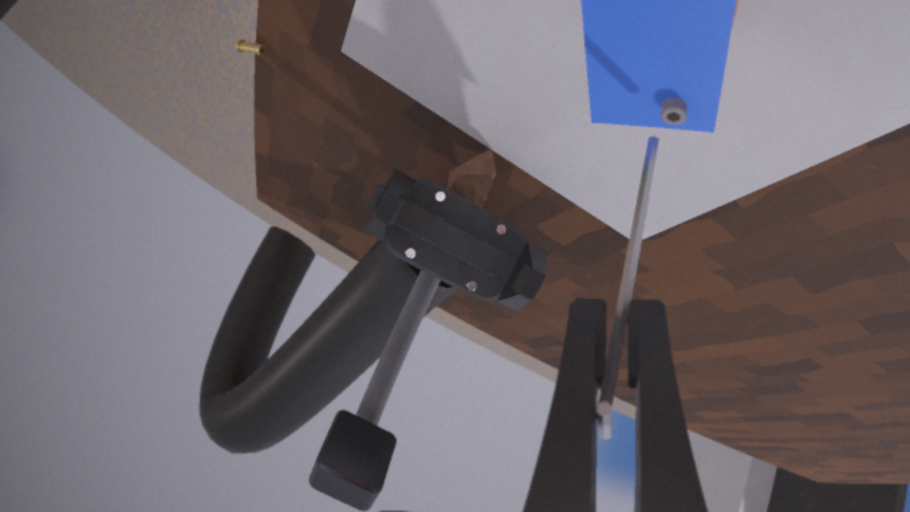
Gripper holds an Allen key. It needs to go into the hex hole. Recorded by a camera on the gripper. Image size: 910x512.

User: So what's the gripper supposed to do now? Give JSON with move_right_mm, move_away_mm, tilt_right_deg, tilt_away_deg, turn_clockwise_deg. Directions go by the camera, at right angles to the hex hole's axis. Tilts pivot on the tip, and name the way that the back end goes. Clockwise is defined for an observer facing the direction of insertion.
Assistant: {"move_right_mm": 4.6, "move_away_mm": -3.5, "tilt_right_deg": 3, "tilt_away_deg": 1, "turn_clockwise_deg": -2}
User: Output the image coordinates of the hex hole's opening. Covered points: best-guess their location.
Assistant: (673, 117)
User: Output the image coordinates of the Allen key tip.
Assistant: (653, 139)
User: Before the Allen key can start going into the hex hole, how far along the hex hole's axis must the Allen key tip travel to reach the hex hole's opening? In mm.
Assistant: 5.4 mm
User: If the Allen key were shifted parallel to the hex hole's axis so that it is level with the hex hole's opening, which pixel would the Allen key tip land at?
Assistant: (655, 124)
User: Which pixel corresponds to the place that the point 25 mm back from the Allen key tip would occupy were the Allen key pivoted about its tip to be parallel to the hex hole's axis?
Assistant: (645, 220)
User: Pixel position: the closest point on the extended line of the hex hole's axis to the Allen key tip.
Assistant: (672, 132)
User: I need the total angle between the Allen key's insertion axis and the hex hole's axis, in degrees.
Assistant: 3
